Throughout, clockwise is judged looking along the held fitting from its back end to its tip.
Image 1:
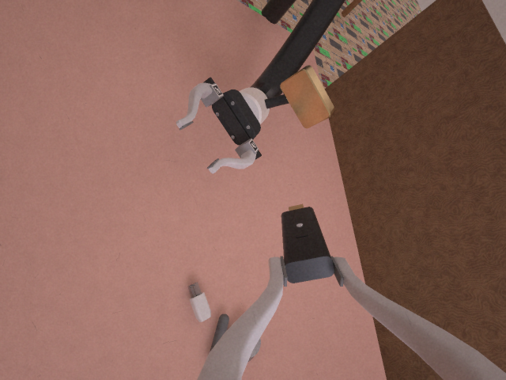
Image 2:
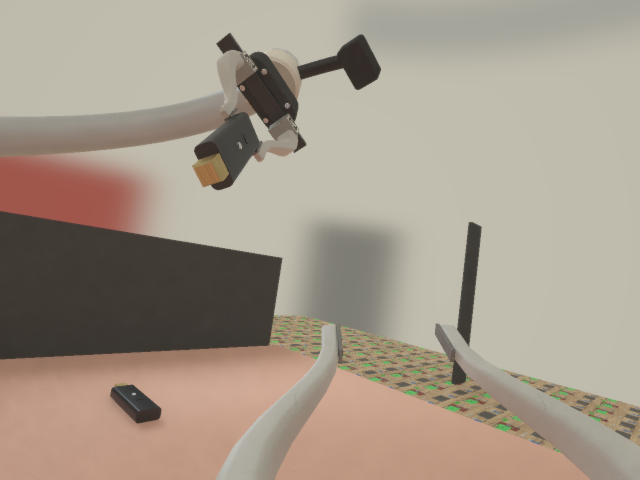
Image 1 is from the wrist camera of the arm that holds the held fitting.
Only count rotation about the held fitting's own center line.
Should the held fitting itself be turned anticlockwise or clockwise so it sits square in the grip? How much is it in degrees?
clockwise, 14.3°
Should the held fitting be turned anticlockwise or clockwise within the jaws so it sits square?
clockwise
